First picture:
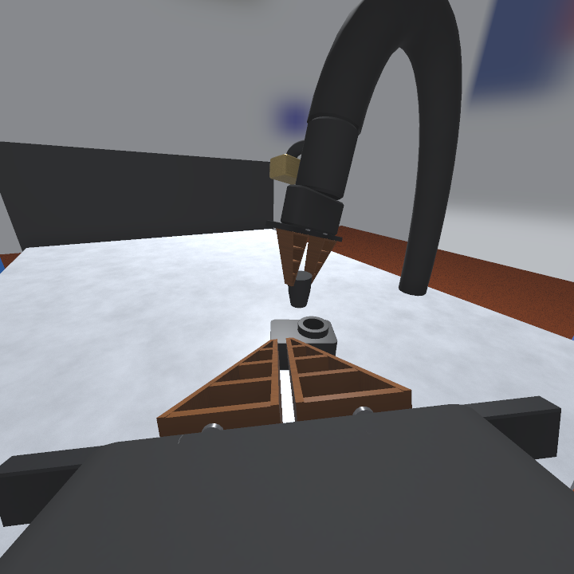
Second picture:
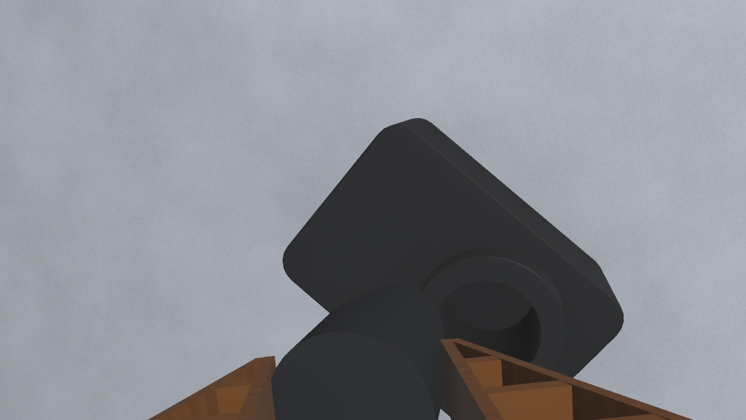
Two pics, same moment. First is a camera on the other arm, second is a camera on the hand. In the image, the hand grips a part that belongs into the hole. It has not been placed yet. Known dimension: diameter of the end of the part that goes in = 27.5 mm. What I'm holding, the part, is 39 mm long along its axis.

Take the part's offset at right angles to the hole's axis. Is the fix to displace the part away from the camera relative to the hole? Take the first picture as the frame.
Yes
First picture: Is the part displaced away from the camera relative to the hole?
No
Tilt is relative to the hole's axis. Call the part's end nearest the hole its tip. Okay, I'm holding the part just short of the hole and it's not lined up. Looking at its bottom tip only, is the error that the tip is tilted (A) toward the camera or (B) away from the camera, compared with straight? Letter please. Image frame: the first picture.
B
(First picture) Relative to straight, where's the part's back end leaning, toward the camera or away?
It's leaning toward the camera.
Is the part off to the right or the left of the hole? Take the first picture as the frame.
It's off to the left.
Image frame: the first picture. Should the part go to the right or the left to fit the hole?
It should go to the right.
